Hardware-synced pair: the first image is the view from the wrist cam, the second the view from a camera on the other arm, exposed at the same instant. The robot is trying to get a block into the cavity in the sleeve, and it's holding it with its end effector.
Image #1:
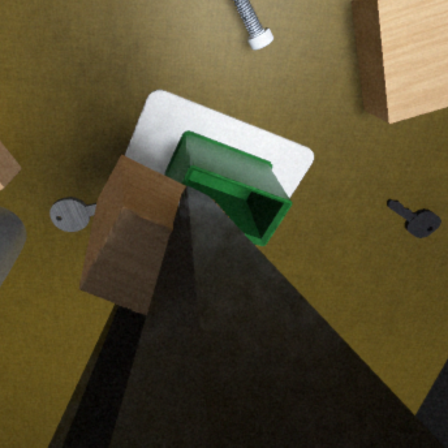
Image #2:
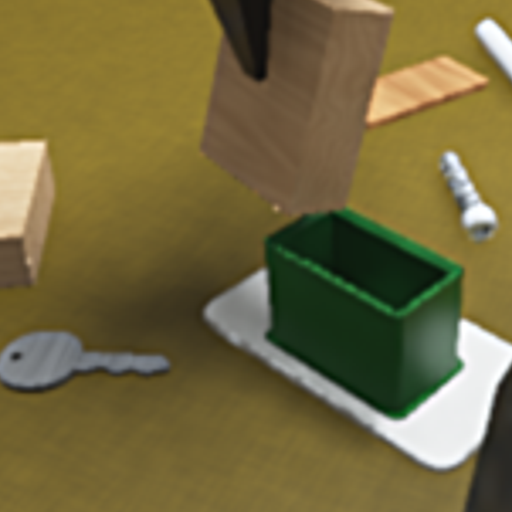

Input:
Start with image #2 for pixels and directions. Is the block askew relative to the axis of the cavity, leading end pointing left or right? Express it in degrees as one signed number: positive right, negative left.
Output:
-14.7
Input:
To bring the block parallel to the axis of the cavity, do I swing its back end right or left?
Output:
Left
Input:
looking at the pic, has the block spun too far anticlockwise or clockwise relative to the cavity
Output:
clockwise
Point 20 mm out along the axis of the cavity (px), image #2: (361, 198)
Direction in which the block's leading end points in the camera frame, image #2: [-0.26, 0.90, 0.35]
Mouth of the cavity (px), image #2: (362, 253)
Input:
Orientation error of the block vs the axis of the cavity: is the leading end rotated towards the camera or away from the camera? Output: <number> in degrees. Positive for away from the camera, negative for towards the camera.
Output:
-10.1
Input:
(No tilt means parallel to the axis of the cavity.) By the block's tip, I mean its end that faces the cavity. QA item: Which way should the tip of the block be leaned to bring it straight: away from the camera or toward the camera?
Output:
The tip should be leaned 10.1° away from the camera.
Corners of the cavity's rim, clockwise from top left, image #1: (193, 172), (285, 205), (262, 241), (174, 211)
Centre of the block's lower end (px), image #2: (270, 180)
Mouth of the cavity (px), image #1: (229, 208)
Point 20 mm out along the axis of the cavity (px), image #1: (237, 236)
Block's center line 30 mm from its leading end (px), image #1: (167, 227)
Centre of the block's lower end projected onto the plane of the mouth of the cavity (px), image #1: (158, 186)
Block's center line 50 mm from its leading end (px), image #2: (303, 29)
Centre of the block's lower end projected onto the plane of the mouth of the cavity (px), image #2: (272, 208)
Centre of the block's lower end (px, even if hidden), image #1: (157, 199)
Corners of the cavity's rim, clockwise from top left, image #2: (275, 238), (331, 205), (452, 267), (397, 307)
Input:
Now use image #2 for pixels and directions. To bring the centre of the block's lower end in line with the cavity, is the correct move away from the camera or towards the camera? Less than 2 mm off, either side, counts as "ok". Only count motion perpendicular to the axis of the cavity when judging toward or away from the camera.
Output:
Towards
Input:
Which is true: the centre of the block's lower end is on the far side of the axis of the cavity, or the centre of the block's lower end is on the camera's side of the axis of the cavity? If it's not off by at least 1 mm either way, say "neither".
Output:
Far side
